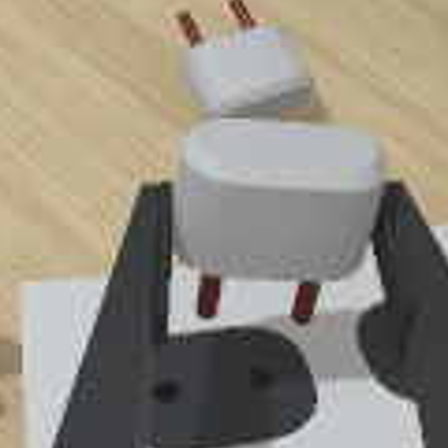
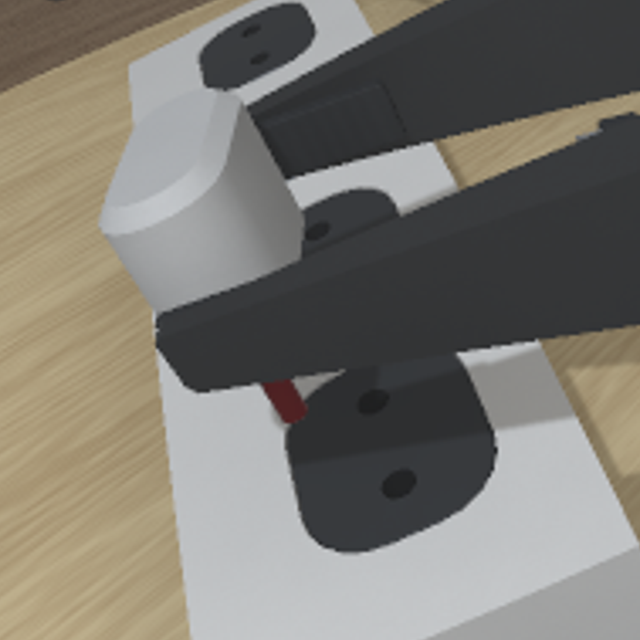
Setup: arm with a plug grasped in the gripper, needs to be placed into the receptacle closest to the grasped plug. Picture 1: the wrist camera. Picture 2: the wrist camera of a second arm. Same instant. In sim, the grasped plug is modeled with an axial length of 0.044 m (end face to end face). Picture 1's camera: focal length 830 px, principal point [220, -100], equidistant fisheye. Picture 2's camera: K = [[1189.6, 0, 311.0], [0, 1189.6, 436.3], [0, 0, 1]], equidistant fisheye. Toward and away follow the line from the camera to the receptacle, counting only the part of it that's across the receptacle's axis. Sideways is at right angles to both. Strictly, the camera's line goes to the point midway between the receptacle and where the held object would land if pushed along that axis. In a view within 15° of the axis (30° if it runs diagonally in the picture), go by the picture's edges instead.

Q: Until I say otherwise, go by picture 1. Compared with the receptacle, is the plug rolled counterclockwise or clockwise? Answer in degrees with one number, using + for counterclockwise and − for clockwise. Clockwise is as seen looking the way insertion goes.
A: -12
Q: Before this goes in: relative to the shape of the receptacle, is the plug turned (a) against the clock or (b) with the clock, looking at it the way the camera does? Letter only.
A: b
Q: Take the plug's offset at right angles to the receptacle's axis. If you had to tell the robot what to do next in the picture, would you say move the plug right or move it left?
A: I'd say move it left.
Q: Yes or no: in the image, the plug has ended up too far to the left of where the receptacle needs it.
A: No
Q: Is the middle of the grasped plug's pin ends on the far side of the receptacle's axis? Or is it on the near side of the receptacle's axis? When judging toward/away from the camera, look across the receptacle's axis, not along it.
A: Far side
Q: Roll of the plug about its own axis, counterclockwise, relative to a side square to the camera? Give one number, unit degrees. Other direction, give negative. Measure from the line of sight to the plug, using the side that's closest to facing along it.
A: +11
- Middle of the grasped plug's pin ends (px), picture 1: [253, 317]
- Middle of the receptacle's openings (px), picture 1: [214, 385]
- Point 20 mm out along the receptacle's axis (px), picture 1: [215, 322]
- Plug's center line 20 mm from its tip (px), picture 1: [268, 245]
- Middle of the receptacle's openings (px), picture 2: [385, 441]
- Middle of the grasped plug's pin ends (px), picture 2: [300, 375]
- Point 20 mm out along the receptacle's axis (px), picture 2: [333, 353]
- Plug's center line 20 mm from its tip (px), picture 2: [241, 276]
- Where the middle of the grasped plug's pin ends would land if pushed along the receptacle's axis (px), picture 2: [329, 421]
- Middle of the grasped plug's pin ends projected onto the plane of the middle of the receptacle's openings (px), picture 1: [251, 351]
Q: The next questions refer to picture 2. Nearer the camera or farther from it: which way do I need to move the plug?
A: Nearer the camera.
